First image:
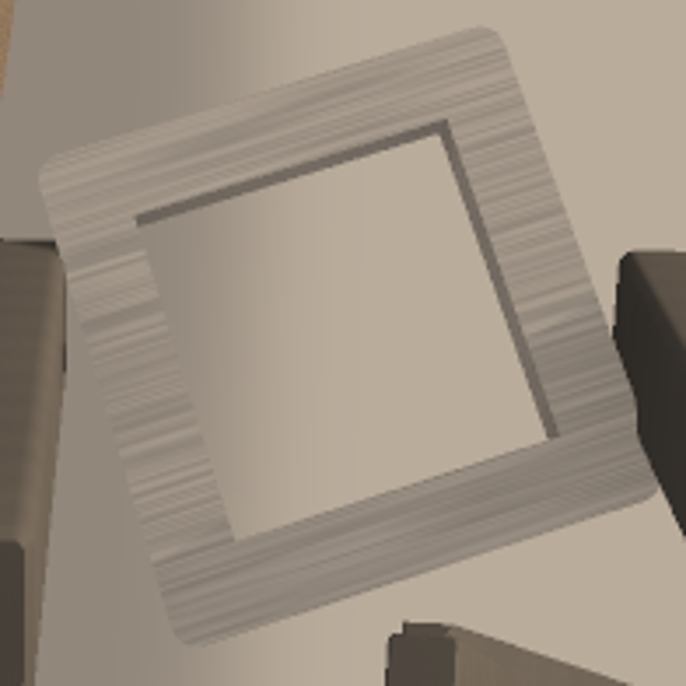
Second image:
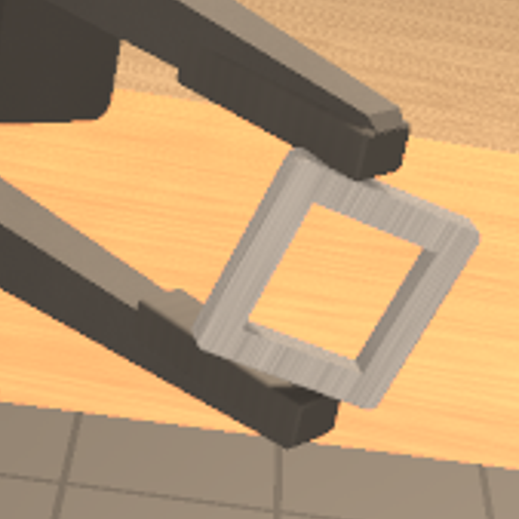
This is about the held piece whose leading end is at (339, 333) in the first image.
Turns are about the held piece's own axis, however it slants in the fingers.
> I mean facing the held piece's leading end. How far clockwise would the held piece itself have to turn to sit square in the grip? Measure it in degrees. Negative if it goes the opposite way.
-18

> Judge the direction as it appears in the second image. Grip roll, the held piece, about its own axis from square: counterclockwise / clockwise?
Clockwise

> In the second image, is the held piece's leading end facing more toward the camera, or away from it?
Toward

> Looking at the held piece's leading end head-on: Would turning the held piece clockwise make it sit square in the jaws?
No
